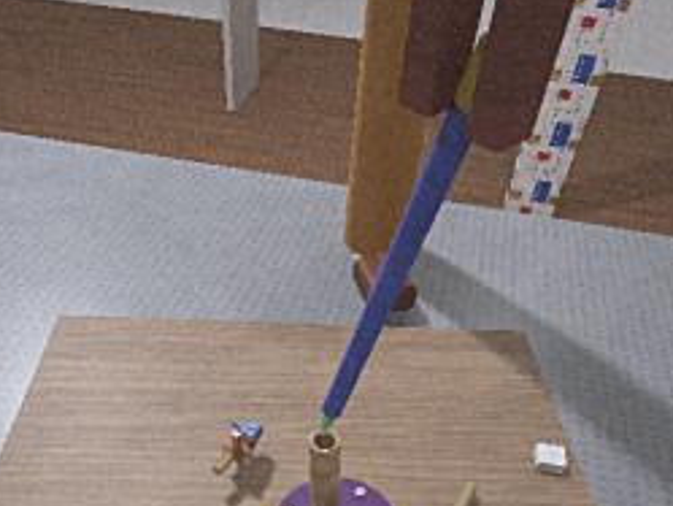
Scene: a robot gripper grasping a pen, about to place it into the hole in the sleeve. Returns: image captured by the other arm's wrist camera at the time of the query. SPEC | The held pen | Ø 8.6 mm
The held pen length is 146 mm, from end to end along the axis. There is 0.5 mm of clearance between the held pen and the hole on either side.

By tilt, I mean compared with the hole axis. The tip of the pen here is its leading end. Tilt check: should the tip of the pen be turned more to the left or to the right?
right
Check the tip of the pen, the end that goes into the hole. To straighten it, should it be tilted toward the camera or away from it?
Toward the camera
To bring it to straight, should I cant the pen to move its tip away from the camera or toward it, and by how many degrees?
Tip toward the camera, 6°
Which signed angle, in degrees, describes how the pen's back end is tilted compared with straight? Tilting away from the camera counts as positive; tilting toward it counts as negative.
-6°
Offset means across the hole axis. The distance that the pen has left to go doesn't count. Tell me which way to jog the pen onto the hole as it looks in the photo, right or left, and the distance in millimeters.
Right, 2 millimeters
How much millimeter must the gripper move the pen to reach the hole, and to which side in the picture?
2 mm to the right
